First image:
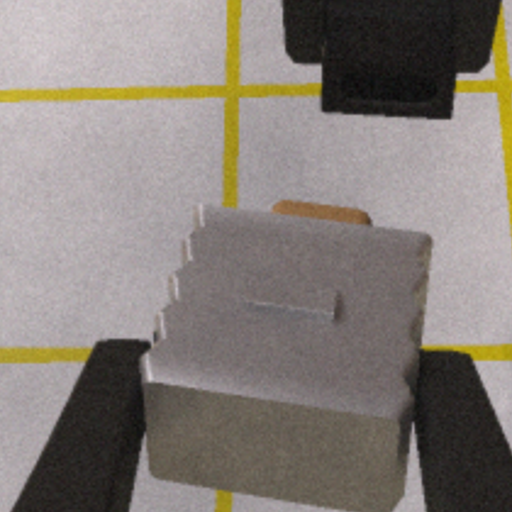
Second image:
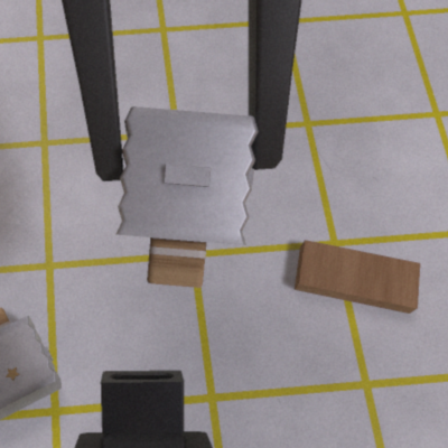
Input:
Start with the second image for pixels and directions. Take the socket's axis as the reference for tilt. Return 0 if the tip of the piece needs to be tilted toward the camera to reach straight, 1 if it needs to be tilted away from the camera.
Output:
1
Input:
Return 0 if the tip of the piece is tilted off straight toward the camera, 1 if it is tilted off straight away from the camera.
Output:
0
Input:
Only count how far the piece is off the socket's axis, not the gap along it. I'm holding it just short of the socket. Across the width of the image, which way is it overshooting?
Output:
To the right.
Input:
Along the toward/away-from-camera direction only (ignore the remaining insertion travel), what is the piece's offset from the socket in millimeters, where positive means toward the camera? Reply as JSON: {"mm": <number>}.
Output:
{"mm": -6.3}
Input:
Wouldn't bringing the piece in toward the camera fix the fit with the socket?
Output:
Yes
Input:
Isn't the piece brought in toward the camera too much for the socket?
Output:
No
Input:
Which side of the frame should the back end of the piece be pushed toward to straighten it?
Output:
Left
